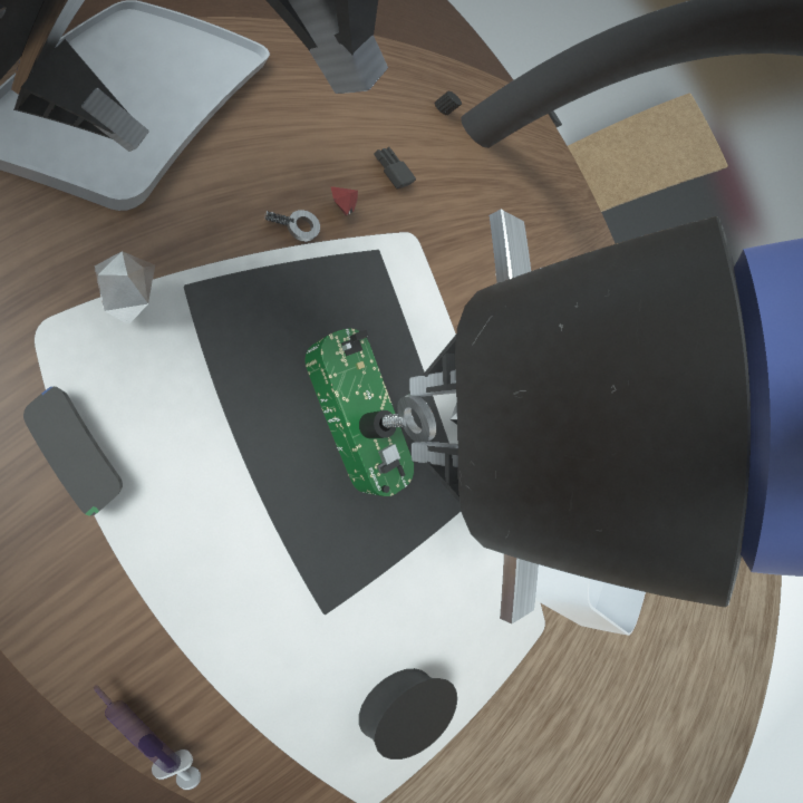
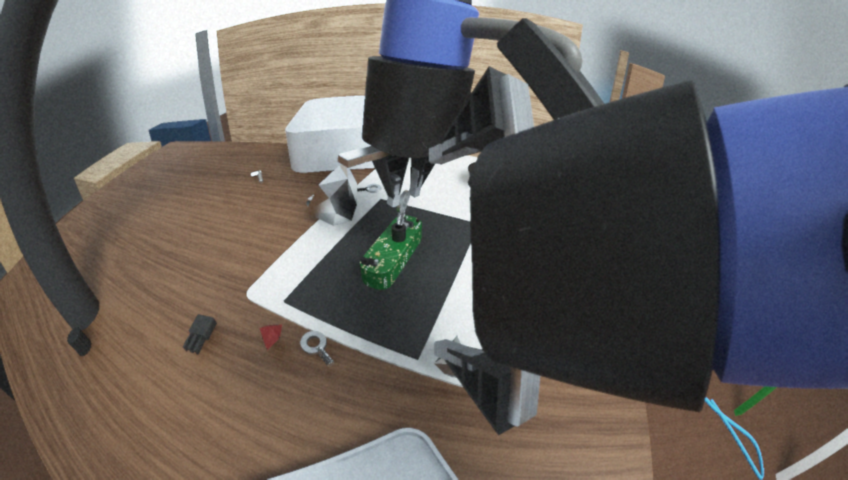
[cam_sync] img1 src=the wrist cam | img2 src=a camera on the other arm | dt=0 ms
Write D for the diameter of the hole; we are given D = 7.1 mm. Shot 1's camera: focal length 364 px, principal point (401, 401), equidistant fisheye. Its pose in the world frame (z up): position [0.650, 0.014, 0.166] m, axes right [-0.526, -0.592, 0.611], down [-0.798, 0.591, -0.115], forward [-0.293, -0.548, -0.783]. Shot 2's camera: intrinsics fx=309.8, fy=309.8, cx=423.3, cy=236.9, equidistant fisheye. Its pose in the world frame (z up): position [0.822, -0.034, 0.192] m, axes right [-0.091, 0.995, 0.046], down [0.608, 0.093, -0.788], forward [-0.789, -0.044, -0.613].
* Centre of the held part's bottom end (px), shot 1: (387, 421)
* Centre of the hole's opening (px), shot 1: (385, 423)
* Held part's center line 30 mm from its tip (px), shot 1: (423, 418)
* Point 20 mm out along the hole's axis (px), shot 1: (412, 420)
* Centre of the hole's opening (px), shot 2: (398, 226)
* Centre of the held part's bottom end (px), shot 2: (399, 223)
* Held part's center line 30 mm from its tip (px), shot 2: (404, 196)
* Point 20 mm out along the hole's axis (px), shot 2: (398, 208)
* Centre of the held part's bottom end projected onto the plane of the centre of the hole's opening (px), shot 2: (399, 228)
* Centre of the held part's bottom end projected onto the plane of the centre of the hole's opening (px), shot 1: (381, 422)
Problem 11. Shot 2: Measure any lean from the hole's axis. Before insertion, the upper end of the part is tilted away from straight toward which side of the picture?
Right
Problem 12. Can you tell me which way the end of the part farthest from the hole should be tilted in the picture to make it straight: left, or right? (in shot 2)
Left
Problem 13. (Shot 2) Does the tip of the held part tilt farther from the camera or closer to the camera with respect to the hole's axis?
Farther
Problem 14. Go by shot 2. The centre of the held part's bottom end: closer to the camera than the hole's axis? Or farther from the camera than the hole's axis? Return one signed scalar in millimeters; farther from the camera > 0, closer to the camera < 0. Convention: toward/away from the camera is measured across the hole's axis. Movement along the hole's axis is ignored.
-2.5
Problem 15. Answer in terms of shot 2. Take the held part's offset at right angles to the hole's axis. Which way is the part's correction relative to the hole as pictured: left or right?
Left
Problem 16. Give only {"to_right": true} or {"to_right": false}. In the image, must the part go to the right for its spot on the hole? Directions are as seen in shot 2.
{"to_right": false}
